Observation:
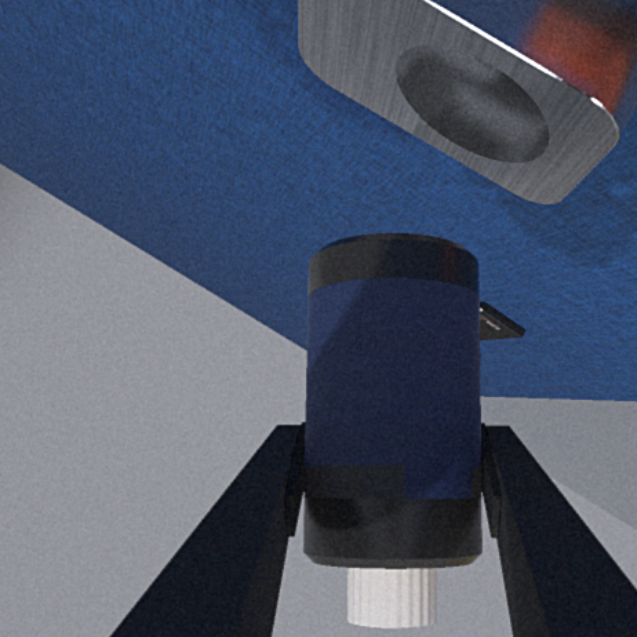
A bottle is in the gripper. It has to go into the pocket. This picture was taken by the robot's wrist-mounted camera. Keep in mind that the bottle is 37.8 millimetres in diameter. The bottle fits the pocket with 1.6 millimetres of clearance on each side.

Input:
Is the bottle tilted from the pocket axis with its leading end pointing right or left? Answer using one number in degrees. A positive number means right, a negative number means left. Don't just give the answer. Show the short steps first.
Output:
Leading end at (393, 257)
50 mm back along its center line: (392, 482)
If it were straight, that would be at (280, 452)
The difference has a component of 112.0 px right
At about 4.66 px/mm, that's 112.0 / 4.66 = 24.0 mm
Its tail end leans asin(24.0 / 50) = 29° that way, so its leading end points left
Answer: -29

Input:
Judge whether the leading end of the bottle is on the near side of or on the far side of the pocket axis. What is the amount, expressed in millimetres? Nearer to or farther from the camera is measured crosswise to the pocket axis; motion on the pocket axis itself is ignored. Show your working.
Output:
Leading end at (393, 257), pocket at (470, 108)
Gap along the axis ≈ 42.7 mm
Pushed straight in, it lands at (482, 104)
Its miss has a component of 9.7 px to the near side
Scale that way ≈ 2.14 px/mm
Offset = 9.7 / 2.14 = 4.5 mm
Answer: near side, 4.5 mm
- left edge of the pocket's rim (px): (396, 62)
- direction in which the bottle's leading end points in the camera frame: [0.00, -0.99, 0.15]
